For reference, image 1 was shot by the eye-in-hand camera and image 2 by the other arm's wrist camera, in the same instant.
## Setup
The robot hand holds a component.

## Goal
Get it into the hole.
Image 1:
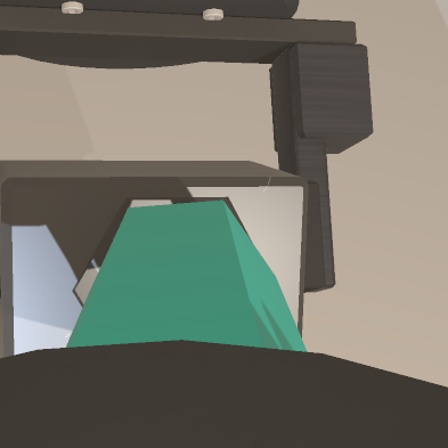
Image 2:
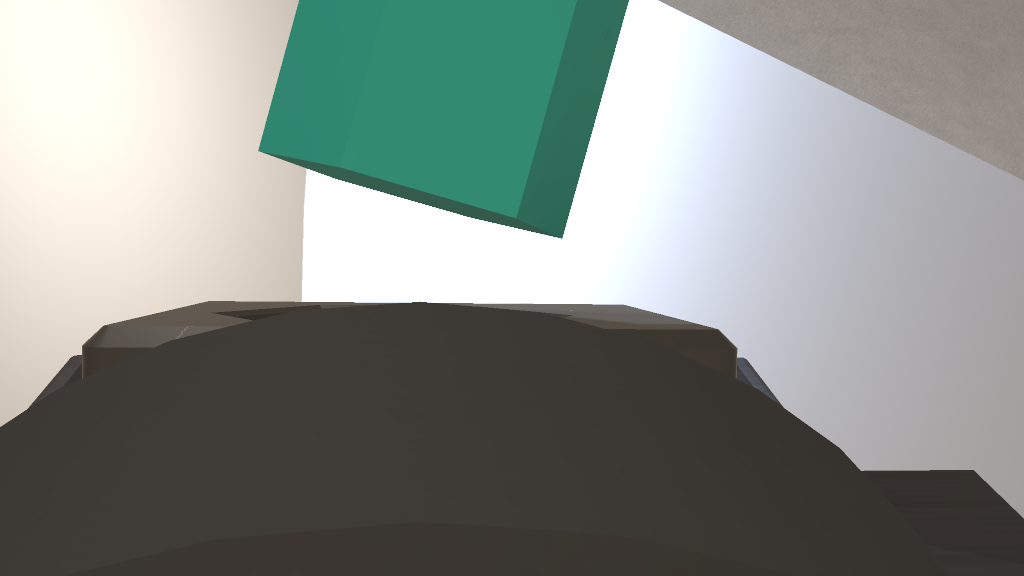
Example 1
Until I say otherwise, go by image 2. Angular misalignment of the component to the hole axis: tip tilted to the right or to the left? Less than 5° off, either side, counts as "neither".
left
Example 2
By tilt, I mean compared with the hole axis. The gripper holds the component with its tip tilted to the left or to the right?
The tip is tilted to the left.
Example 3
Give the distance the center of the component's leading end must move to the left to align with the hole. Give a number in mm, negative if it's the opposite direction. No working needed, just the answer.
2.4
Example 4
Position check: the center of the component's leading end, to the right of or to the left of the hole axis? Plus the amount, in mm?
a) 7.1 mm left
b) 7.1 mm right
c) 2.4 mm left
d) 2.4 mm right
d
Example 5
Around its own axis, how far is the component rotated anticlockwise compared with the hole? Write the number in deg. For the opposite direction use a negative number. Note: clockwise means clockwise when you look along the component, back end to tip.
6
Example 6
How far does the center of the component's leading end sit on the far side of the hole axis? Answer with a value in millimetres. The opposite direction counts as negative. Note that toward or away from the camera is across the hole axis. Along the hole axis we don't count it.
-4.0
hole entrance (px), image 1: (176, 287)
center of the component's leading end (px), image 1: (182, 284)
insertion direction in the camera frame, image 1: [-0.32, -0.23, 0.92]
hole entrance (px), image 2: (395, 314)
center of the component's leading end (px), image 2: (415, 196)
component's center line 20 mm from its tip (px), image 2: (456, 46)
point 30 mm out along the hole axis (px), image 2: (397, 88)
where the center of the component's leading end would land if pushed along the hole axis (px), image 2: (414, 316)
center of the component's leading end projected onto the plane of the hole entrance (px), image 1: (165, 270)
